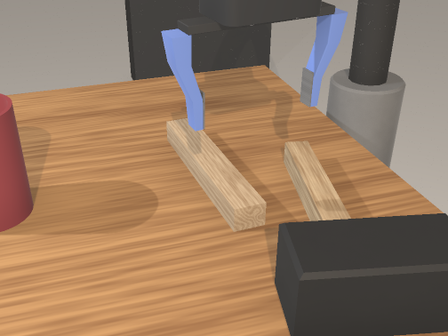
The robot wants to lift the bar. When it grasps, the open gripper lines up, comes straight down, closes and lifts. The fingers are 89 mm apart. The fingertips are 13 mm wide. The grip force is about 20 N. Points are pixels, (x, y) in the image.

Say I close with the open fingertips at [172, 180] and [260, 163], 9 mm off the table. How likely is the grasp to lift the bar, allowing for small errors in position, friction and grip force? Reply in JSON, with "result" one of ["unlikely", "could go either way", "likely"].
{"result": "likely"}
